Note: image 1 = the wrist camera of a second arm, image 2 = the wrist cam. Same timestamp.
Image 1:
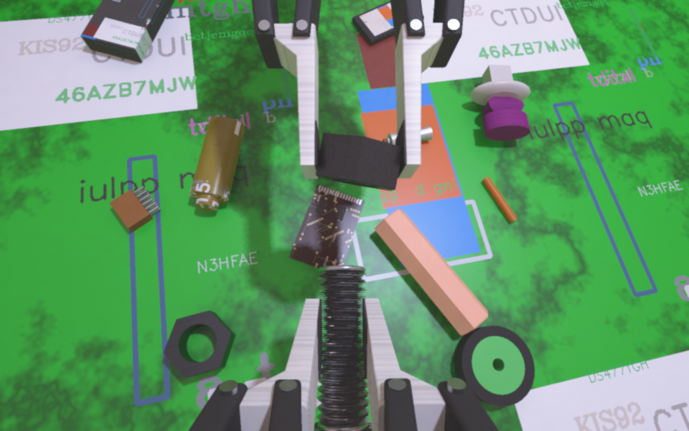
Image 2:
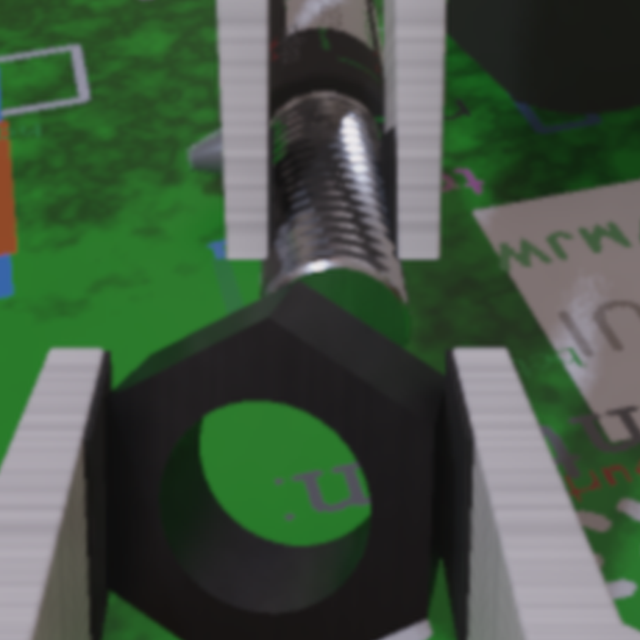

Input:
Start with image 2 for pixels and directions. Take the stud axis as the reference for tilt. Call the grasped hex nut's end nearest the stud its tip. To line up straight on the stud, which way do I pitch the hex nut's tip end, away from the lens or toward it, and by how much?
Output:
Toward the lens, 17°
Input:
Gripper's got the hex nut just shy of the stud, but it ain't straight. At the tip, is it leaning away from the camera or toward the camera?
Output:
Away
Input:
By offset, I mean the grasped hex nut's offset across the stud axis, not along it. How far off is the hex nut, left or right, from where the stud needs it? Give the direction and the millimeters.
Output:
5.4 mm left
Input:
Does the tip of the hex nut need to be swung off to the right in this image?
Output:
No.
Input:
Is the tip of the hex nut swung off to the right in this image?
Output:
Yes.
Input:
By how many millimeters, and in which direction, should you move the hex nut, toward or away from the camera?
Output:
6.0 mm away from the camera
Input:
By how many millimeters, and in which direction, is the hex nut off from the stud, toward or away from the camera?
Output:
6.0 mm toward the camera
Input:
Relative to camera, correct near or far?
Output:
Far
